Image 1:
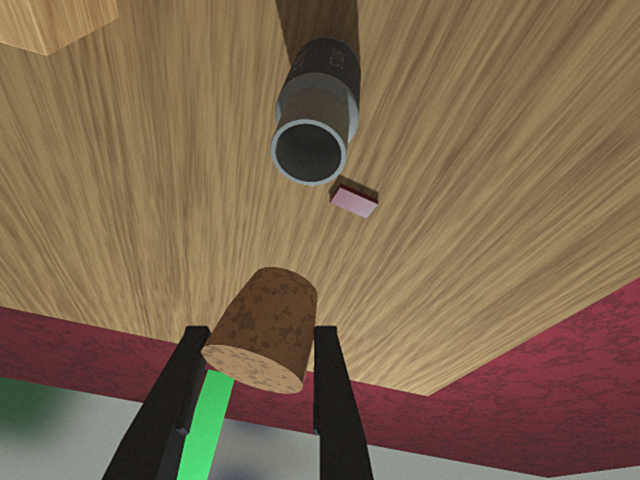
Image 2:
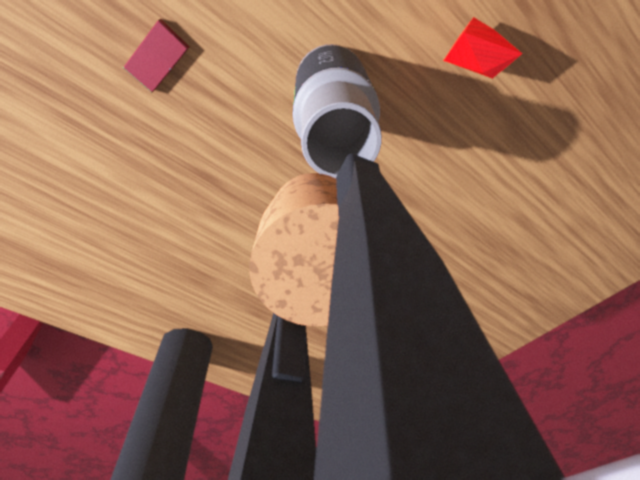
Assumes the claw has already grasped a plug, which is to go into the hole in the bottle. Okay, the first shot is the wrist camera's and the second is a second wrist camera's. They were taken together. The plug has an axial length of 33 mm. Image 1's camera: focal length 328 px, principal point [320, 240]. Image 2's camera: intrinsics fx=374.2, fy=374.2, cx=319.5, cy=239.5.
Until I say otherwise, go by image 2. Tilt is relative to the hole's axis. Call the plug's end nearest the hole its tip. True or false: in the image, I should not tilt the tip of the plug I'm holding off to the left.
True

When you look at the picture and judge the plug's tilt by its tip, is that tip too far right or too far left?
The tip is too far left.

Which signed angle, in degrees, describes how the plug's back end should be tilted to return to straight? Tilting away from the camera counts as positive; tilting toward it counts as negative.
+9°

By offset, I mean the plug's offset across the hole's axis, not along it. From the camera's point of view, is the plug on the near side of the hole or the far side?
The near side.

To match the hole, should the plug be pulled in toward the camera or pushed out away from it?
Pushed out

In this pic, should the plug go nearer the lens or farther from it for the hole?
Farther

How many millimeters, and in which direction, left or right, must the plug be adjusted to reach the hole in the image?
13.4 mm, right

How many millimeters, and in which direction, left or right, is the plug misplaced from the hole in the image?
13.4 mm, left
